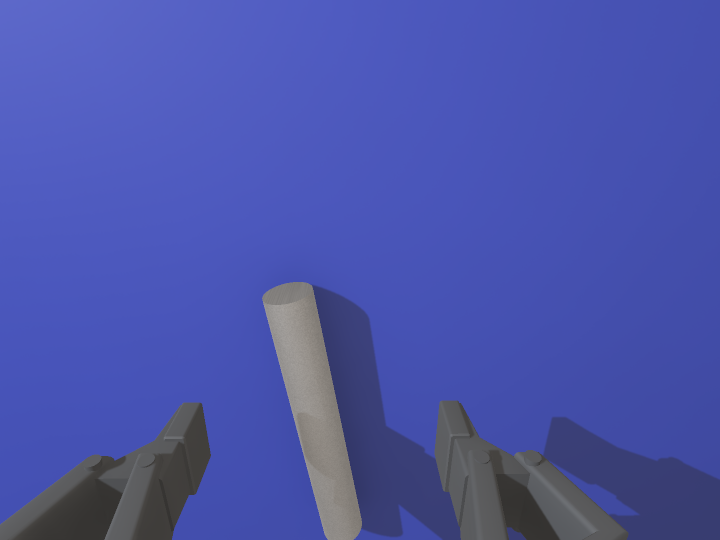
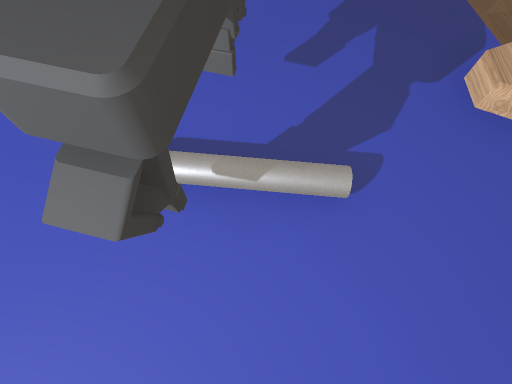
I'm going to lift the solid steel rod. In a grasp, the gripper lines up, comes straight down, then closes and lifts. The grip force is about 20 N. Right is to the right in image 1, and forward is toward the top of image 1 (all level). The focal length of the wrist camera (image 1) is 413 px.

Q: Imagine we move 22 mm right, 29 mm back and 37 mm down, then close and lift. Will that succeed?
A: Yes.

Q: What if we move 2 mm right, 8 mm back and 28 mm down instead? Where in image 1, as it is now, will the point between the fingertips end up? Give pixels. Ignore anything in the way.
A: (332, 395)

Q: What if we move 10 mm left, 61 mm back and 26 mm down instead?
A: (308, 490)

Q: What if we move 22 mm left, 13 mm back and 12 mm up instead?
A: (257, 484)

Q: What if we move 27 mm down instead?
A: (326, 381)
